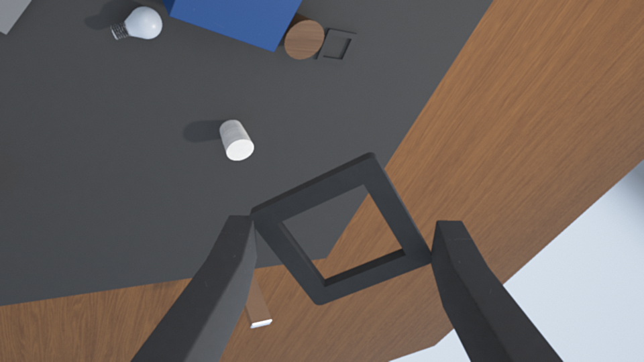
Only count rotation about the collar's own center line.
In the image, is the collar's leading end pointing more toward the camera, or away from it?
Away

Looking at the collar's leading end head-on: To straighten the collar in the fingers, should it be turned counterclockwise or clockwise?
Counterclockwise

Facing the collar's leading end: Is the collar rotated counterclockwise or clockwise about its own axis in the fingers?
Clockwise

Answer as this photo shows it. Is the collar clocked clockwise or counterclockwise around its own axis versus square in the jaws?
Counterclockwise

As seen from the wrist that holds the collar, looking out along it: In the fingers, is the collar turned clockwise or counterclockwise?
Counterclockwise
